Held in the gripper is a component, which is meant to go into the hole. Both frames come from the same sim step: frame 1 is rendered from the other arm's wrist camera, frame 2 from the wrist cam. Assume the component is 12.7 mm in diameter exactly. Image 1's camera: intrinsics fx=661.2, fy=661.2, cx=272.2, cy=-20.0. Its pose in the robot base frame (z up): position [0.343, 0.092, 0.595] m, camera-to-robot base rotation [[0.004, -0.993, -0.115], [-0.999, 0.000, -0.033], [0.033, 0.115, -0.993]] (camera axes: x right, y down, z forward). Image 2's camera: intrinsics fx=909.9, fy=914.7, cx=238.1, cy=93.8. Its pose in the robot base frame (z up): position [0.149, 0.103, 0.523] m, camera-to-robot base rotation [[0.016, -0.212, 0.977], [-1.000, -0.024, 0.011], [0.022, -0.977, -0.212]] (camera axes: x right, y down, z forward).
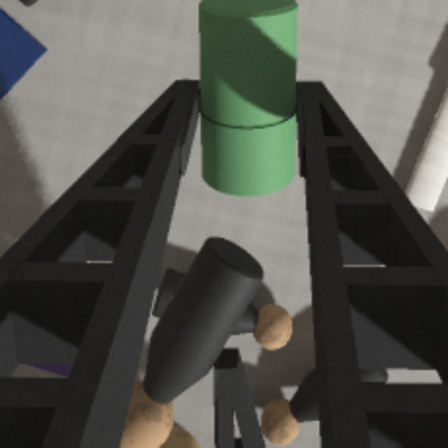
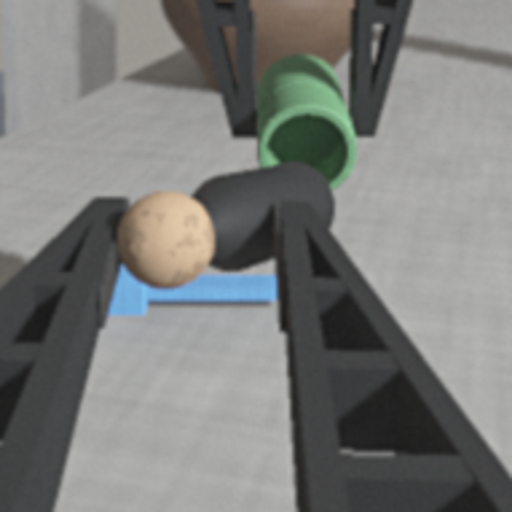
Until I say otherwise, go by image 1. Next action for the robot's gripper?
Tilt the component's back end 31.0° right and 15.2° away from the camera, pivoting on its leading end. Move the component 2.2 mm right and 1.4 mm toward the camera. Then push it straight in.

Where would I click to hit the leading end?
(236, 255)

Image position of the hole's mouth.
(248, 173)

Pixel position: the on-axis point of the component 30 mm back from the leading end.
(152, 400)

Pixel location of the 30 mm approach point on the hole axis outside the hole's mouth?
(248, 319)

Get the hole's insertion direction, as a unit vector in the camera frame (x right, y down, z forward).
[0.01, -0.98, -0.21]

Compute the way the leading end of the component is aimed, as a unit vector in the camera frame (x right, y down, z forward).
[0.51, -0.86, 0.07]

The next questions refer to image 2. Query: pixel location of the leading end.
(298, 204)

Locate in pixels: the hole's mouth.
(307, 152)

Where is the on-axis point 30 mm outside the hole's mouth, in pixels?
(319, 235)

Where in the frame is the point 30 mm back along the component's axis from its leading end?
(182, 235)

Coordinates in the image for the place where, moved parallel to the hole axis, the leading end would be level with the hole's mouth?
(293, 160)

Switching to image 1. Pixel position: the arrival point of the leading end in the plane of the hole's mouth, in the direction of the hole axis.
(236, 169)

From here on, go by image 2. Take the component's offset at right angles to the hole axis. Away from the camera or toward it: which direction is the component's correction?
Toward the camera.

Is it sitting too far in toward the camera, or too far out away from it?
Too far out away from it
